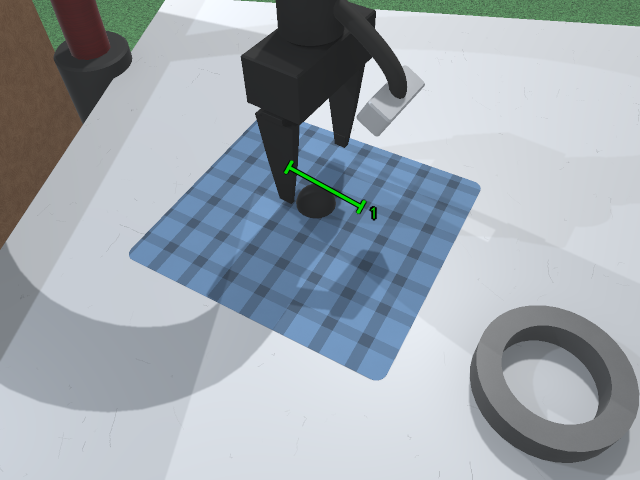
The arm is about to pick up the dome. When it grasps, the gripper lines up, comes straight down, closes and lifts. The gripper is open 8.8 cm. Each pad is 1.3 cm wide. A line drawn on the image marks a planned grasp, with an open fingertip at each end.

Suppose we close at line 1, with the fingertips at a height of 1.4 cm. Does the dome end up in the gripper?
No
